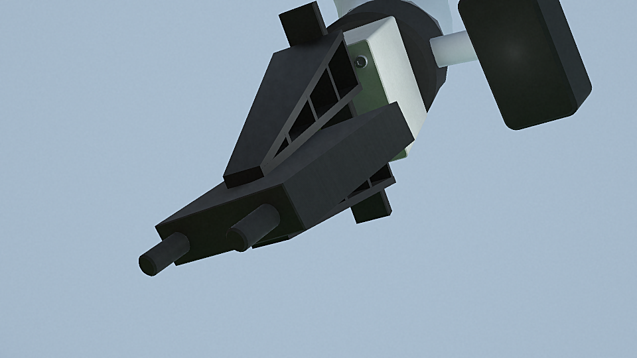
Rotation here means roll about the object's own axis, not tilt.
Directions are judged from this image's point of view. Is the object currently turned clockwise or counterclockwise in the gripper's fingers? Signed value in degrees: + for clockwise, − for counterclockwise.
-6.9
